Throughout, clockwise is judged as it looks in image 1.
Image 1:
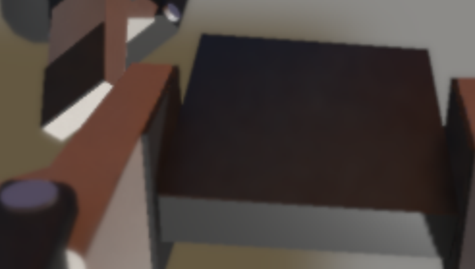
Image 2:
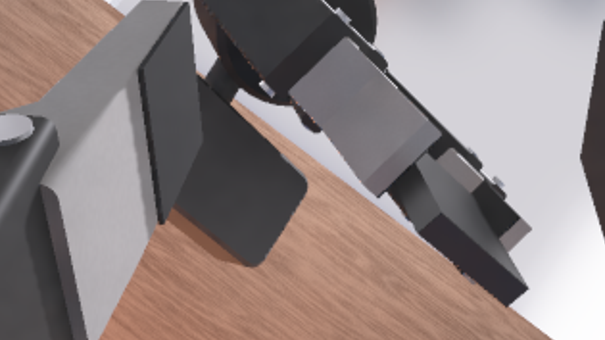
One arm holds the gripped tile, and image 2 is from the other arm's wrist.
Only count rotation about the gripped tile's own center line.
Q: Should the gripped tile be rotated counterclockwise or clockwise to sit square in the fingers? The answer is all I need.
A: counterclockwise
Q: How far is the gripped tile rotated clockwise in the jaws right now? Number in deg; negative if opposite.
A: 2.4
